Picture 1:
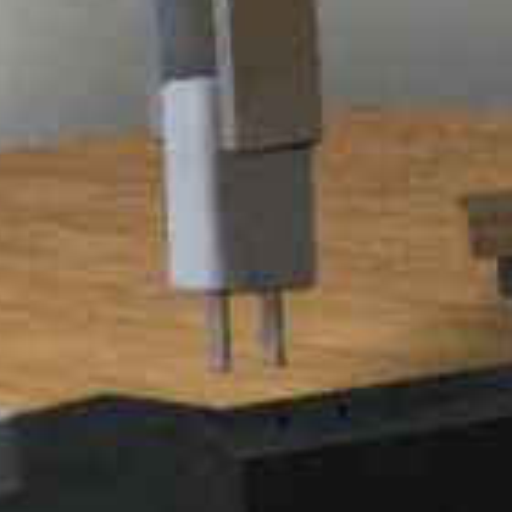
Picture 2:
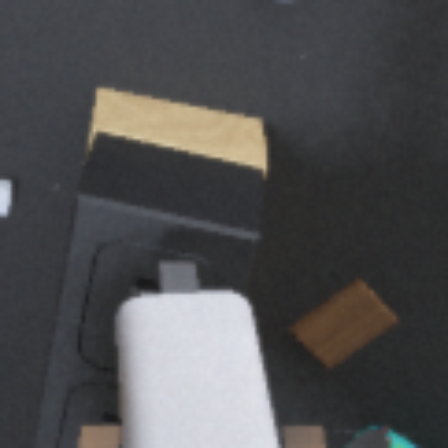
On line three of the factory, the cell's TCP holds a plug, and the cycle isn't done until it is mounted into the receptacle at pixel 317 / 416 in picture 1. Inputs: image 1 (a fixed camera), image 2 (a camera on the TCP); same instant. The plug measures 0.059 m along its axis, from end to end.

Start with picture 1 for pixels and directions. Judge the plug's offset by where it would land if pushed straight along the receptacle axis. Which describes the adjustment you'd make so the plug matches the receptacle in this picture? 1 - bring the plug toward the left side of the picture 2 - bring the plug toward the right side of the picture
2
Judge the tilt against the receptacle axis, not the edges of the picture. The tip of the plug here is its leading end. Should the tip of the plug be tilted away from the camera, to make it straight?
Yes
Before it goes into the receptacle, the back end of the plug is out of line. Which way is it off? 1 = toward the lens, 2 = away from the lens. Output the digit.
2
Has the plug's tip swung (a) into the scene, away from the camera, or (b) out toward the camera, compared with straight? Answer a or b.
b
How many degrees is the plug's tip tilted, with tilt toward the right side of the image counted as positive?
-2°
